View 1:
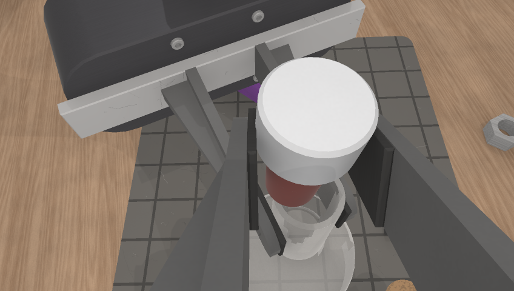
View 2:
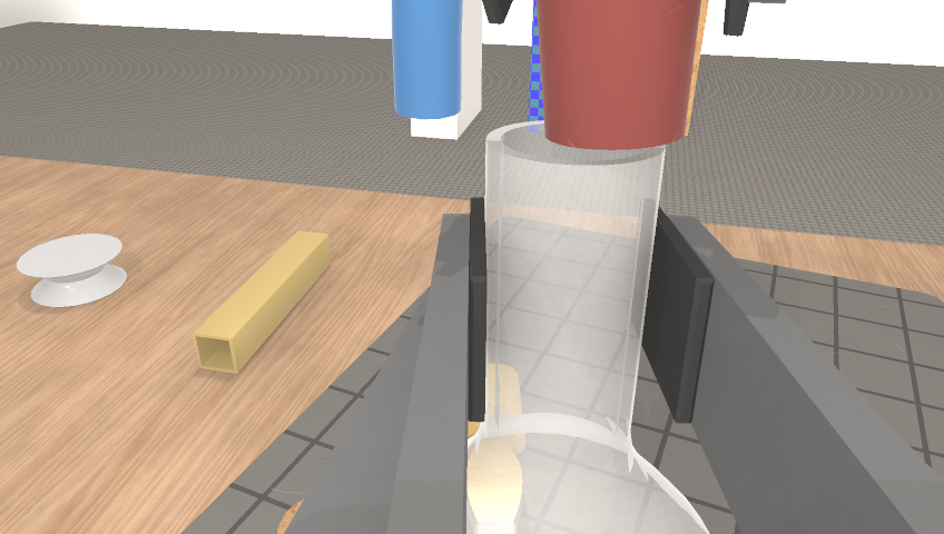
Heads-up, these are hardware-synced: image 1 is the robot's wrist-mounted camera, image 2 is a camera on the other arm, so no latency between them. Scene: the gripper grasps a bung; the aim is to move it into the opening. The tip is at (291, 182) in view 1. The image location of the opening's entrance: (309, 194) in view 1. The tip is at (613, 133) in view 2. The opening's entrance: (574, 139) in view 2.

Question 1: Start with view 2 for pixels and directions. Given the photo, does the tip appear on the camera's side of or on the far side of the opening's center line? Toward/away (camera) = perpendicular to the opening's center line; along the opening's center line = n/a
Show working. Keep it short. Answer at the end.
View 2: tip at (613, 133), opening at (574, 139)
View 1: tip at (291, 182), opening at (309, 194)
Let g be the gap along the axis, d the offset away from view 2's camera, and s the offset to the right in view 2
s ≈ 4.6 mm
In view 2 it looks 1.0 mm out along the axis: 0.97 g + 0.25 d - 0.01 s = 1.0
In view 1 it looks 1.9 mm out along the axis: 0.37 g - 0.76 d - 0.53 s = 1.9
Solving: g = 2.3 mm, d = -4.6 mm
Final answer: camera's side
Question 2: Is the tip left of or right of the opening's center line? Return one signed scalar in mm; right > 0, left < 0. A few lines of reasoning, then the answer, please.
Tip at (613, 133), opening at (574, 139)
Gap along the axis ≈ 2.2 mm
Pushed straight in, it lands at (611, 151)
Its miss has a component of 38.0 px right
Scale that way ≈ 8.31 px/mm
Offset = 38.0 / 8.31 = 4.6 mm
Final answer: 4.6
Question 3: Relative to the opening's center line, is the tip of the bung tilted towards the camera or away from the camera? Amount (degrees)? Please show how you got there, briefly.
Tip at (613, 133)
10 mm back along its center line: (616, 44)
If it were straight, that would be at (621, 44)
The difference has a component of 0.2 px away from the camera
At about 1.13 px/mm, that's 0.2 / 1.13 = 0.2 mm
Its back end leans asin(0.2 / 10) = 1° that way, so its tip points towards the camera
Final answer: towards, 1 degree
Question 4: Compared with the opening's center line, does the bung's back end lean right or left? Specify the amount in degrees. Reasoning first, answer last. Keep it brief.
Tip at (613, 133)
10 mm back along its center line: (616, 44)
If it were straight, that would be at (621, 44)
The difference has a component of 5.7 px left
At about 9.15 px/mm, that's 5.7 / 9.15 = 0.6 mm
Its back end leans asin(0.6 / 10) = 3° that way, so its tip points right
Final answer: left, 3 degrees
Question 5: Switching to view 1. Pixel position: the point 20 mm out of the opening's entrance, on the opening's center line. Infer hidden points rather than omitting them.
(317, 167)
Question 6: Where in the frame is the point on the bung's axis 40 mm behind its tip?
(315, 110)
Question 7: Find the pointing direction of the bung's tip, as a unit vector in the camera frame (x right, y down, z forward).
[-0.05, 0.47, 0.88]
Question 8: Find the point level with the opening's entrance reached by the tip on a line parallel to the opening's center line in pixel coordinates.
(290, 184)
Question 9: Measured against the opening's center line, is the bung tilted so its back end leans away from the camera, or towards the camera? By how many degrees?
away, 1 degree
